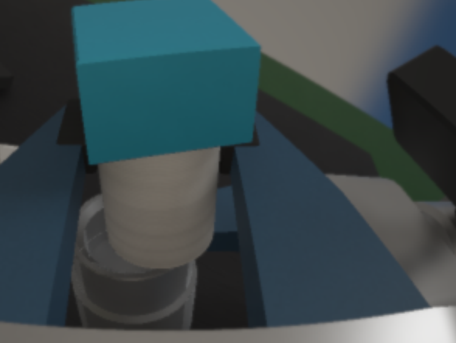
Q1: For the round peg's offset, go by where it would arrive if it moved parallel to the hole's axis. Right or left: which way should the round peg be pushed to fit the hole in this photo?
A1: It should be pushed to the left.
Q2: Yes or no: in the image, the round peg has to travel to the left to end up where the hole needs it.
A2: Yes
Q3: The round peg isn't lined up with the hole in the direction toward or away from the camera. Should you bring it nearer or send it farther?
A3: Farther
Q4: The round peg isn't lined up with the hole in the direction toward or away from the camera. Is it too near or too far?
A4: Too near
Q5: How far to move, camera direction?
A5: 6.7 mm away from the camera.
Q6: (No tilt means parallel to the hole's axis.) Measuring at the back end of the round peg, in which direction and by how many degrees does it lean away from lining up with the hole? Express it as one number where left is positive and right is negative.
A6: +2°
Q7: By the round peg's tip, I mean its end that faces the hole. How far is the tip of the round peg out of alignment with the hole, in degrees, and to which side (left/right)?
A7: 2 degrees, right
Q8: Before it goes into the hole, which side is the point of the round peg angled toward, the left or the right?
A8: It's angled toward the right.
